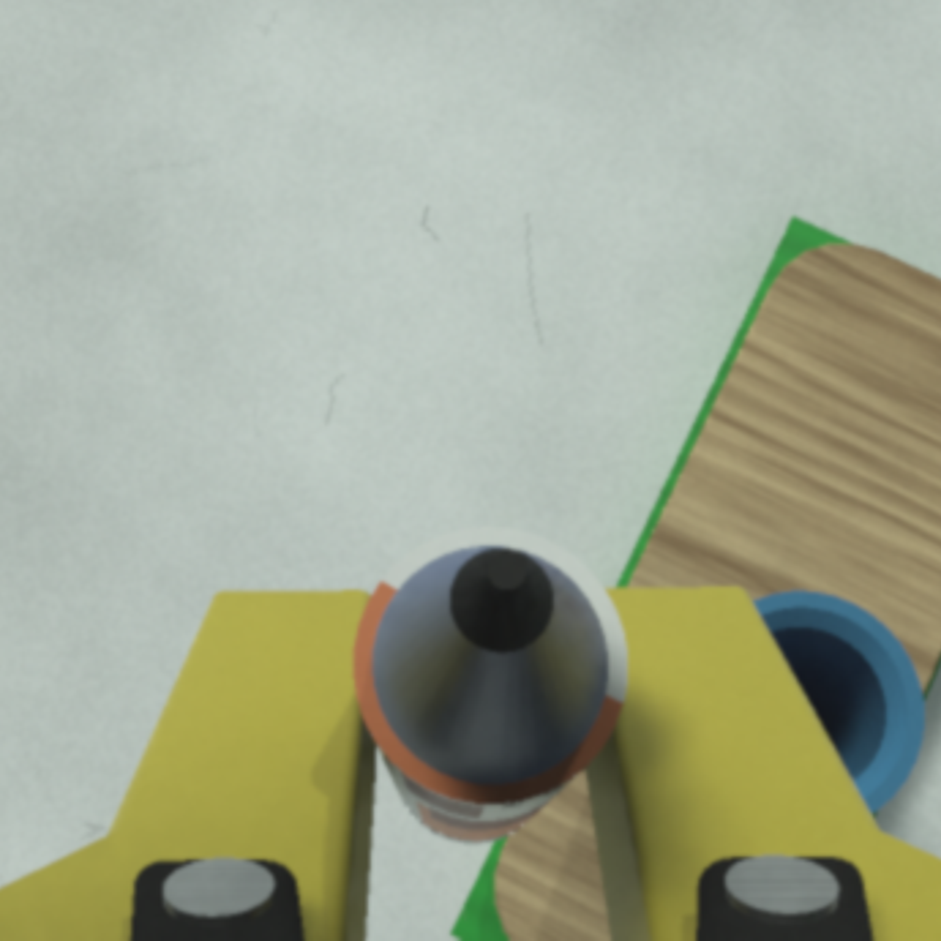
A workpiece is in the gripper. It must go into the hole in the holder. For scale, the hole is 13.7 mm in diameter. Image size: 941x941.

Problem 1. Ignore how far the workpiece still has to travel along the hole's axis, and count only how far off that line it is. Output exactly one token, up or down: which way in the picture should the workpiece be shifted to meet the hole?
up

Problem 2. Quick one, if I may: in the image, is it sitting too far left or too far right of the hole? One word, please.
left
